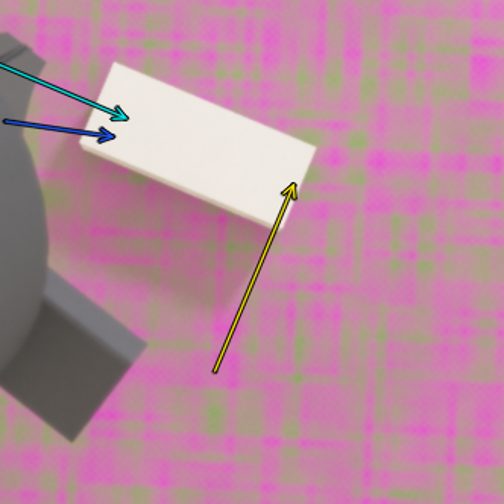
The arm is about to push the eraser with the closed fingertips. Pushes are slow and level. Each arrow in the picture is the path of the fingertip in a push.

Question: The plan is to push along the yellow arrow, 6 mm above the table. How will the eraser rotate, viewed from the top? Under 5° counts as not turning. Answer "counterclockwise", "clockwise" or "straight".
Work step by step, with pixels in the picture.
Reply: The push goes from (214, 371) to (293, 184).
In the picture, it goes mostly up.
The center of mass is at (197, 148).
The push's line passes right of the center of mass.
Pushing up, right of the center of mass, turns it counterclockwise.
Answer: counterclockwise
